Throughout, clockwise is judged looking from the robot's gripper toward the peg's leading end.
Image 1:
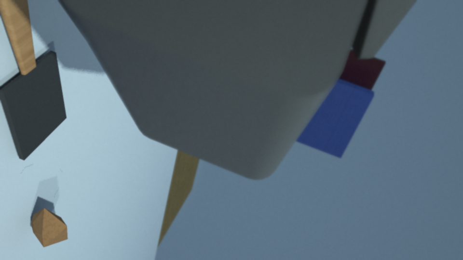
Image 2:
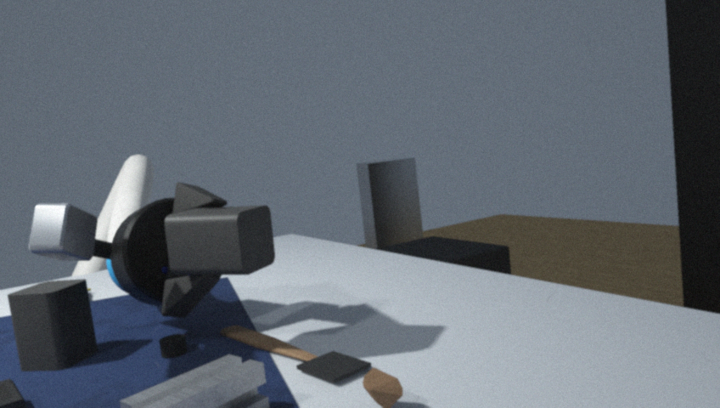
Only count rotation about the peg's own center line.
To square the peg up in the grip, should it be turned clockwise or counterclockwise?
counterclockwise
